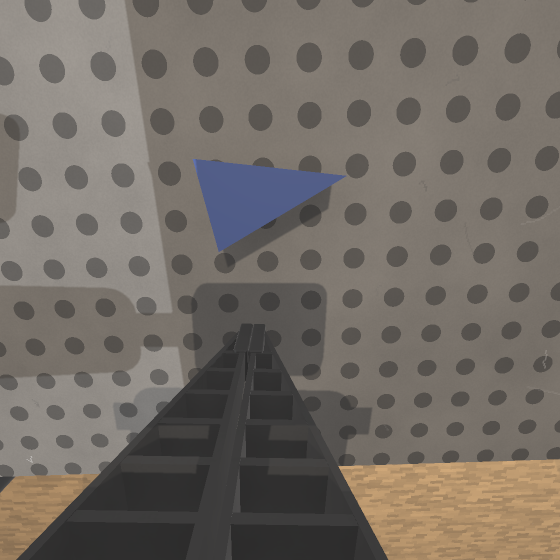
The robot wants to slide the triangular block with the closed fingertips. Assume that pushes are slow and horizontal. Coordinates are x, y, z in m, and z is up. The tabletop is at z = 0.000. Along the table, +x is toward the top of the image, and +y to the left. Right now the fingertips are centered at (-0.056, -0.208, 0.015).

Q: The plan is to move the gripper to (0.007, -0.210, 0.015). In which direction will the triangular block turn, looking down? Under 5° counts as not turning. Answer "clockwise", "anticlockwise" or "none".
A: clockwise

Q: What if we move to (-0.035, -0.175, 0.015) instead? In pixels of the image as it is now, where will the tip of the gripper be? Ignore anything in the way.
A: (172, 292)

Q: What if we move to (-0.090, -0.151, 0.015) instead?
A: (133, 402)

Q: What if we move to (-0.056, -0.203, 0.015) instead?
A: (241, 337)

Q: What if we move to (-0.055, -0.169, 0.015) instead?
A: (162, 335)

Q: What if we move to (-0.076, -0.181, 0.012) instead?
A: (197, 371)
